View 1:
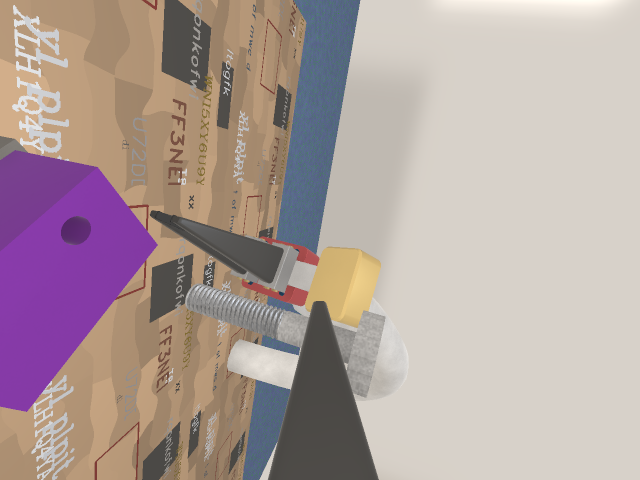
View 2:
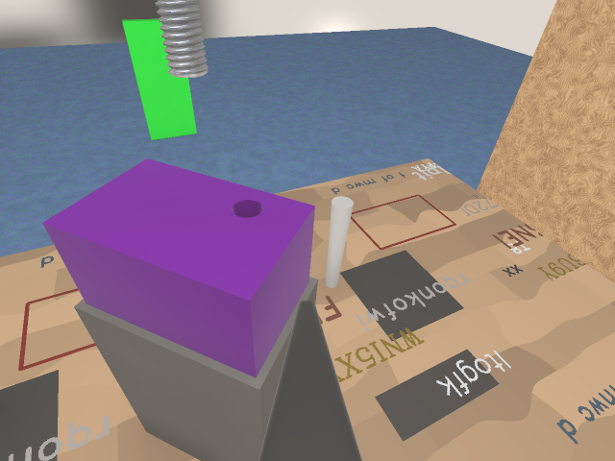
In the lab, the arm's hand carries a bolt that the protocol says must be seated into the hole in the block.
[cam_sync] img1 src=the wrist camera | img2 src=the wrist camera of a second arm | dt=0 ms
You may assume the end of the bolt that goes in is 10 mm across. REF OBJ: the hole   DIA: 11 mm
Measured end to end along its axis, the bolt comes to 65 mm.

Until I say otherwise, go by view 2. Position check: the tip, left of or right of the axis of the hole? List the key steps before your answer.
Tip at (188, 72), hole at (247, 208)
Gap along the axis ≈ 49.0 mm
Pushed straight in, it lands at (211, 222)
Its miss has a component of 37.1 px left
Scale that way ≈ 2.89 px/mm
Offset = 37.1 / 2.89 = 12.8 mm
Answer: Left
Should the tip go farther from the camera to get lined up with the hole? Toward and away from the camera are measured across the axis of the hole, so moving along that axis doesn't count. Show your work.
View 2: tip at (188, 72), hole at (247, 208)
View 1: tip at (194, 296), hole at (76, 230)
Let g be the gap along the axis, d the offset away from view 2's camera, and s the offset to the right in view 2
s ≈ -12.8 mm
In view 2 it looks 35.4 mm out along the axis: 0.81 g + 0.59 d + 0.04 s = 35.4
In view 1 it looks 37.8 mm out along the axis: 0.64 g - 0.76 d - 0.13 s = 37.8
Solving: g = 48.9 mm, d = -6.3 mm
Answer: Yes
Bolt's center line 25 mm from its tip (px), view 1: (257, 316)
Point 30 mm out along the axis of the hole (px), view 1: (144, 248)
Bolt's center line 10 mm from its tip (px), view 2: (181, 28)
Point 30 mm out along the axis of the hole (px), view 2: (242, 130)
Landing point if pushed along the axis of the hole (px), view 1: (84, 264)
